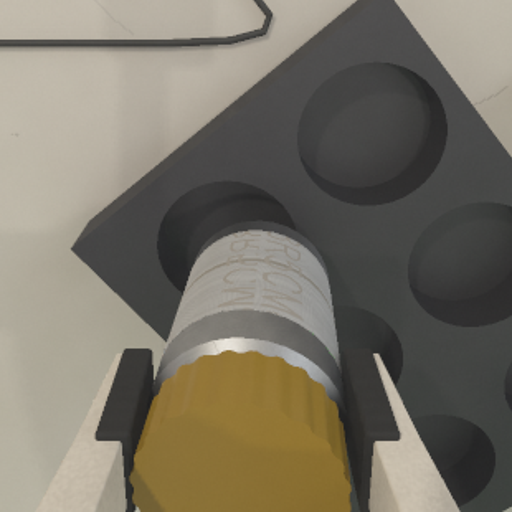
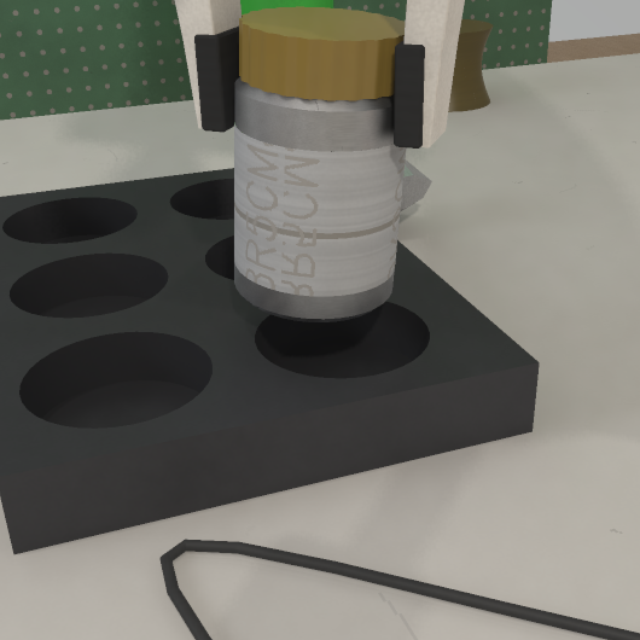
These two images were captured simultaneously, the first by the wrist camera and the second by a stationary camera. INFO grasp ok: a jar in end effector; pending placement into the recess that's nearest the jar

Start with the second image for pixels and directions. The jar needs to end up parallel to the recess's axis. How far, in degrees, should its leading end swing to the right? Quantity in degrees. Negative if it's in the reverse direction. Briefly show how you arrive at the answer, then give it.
Leading end at (313, 288)
50 mm back along its center line: (323, 89)
If it were straight, that would be at (307, 88)
The difference has a component of 16.0 px to the right
At about 4.43 px/mm, that's 16.0 / 4.43 = 3.6 mm
Its back end leans asin(3.6 / 50) = 4° that way, so its leading end points to the left
Final answer: 4
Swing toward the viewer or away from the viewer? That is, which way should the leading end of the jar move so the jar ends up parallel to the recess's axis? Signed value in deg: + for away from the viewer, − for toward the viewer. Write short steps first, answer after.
Leading end at (313, 288)
50 mm back along its center line: (323, 89)
If it were straight, that would be at (307, 88)
The difference has a component of 1.4 px toward the viewer
At about 1.0 px/mm, that's 1.4 / 1.0 = 1.4 mm
Its back end leans asin(1.4 / 50) = 2° that way, so its leading end points away from the viewer
Final answer: -2
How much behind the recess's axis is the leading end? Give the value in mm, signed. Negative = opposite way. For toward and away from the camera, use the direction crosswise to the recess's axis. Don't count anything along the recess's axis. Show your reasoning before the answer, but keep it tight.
The second image: leading end at (313, 288), recess at (342, 333)
The first image: leading end at (259, 279), recess at (227, 247)
Let g be the gap along the axis, d the offset away from the second image's camera, and s the offset to the right in the second image
s ≈ -6.9 mm
In the second image it looks 11.5 mm out along the axis: 0.88 g + 0.47 d + 0.01 s = 11.5
In the first image it looks 8.6 mm out along the axis: 0.49 g + 0.79 d + 0.38 s = 8.6
Solving: g = 8.3 mm, d = 9.0 mm
Final answer: 9.0
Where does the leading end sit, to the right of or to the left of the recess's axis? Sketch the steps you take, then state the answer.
Leading end at (313, 288), recess at (342, 333)
Gap along the axis ≈ 8.3 mm
Pushed straight in, it lands at (314, 318)
Its miss has a component of 27.3 px to the left
Scale that way ≈ 3.97 px/mm
Offset = 27.3 / 3.97 = 6.9 mm
Final answer: left
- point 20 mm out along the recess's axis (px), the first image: (224, 284)
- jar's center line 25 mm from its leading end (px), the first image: (254, 337)
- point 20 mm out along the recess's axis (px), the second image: (340, 259)
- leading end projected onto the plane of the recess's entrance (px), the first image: (259, 264)
